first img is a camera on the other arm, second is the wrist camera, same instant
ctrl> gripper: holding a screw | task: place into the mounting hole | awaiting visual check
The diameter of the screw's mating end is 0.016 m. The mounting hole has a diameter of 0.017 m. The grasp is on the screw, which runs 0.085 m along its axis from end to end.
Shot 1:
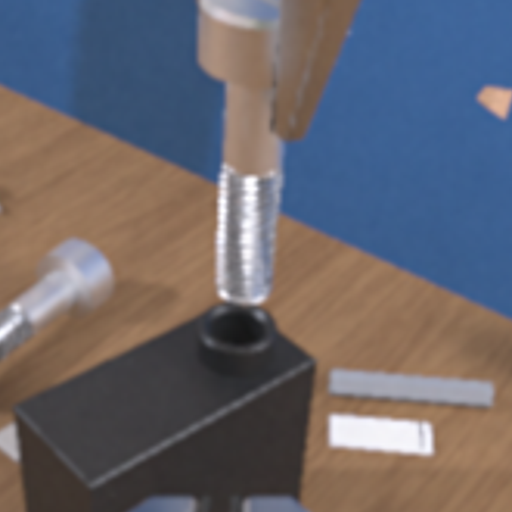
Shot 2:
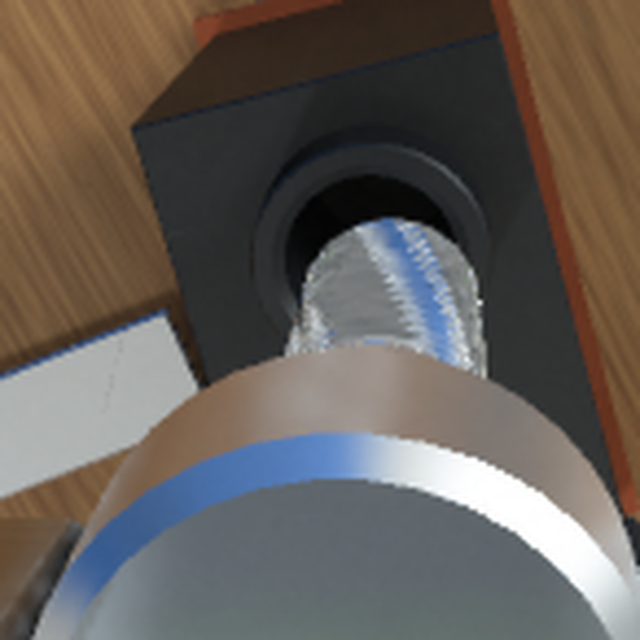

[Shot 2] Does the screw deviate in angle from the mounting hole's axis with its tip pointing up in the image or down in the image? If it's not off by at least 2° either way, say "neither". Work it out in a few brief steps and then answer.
Tip at (391, 302)
50 mm back along its center line: (370, 494)
If it were straight, that would be at (374, 504)
The difference has a component of 9.8 px up in the image
At about 14.75 px/mm, that's 9.8 / 14.75 = 0.7 mm
Its rear end leans asin(0.7 / 50) = 1° that way, so its tip points down in the image
Answer: neither

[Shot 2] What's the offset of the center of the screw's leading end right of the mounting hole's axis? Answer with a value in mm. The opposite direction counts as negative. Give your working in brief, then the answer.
Tip at (391, 302), mounting hole at (370, 262)
Gap along the axis ≈ 15.2 mm
Pushed straight in, it lands at (394, 261)
Its miss has a component of 23.8 px right
Scale that way ≈ 10.33 px/mm
Offset = 23.8 / 10.33 = 2.3 mm
Answer: 2.3

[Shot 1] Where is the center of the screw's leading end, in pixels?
(243, 288)

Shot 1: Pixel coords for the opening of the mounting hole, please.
(237, 324)

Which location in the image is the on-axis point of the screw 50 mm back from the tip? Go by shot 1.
(255, 131)

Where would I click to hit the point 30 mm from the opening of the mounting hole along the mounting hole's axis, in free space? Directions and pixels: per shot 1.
(242, 241)

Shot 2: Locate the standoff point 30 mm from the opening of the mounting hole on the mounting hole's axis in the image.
(359, 349)

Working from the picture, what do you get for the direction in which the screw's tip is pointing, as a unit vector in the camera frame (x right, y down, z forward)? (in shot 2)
[0.00, -0.20, 0.98]

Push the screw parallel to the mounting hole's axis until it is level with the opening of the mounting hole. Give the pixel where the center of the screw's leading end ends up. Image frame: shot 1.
(241, 329)

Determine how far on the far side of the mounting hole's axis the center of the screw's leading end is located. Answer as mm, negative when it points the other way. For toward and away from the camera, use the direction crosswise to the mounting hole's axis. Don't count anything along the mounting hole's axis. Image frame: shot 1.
-2.0

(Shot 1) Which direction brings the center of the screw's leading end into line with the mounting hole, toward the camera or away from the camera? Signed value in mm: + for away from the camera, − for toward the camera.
2.0
